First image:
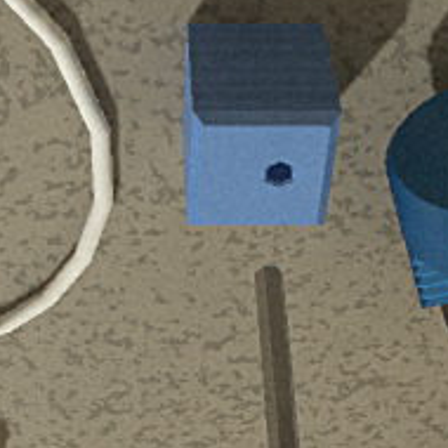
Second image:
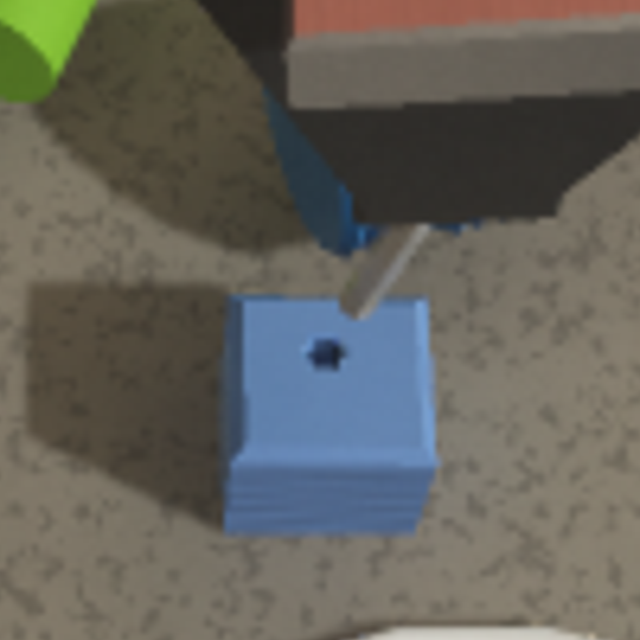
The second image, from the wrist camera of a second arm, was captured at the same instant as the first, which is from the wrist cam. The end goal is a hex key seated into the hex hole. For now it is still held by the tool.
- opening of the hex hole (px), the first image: [280, 174]
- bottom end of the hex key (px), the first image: [268, 272]
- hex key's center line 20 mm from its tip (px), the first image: [281, 414]
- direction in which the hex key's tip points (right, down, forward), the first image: [-0.01, -0.78, 0.62]
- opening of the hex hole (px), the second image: [324, 352]
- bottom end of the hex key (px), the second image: [355, 305]
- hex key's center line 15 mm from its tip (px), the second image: [400, 236]
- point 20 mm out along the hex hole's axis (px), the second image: [341, 266]
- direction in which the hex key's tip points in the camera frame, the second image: [-0.15, 0.44, 0.88]
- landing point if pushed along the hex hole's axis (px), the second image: [340, 377]
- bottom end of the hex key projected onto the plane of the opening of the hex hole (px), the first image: [257, 182]
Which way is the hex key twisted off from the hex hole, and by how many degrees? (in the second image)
Counterclockwise, 23.2°
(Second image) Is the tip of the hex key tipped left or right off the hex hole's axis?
left
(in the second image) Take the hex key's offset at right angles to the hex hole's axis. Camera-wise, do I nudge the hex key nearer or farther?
farther
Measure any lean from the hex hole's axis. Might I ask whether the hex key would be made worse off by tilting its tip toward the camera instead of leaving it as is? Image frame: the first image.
Yes
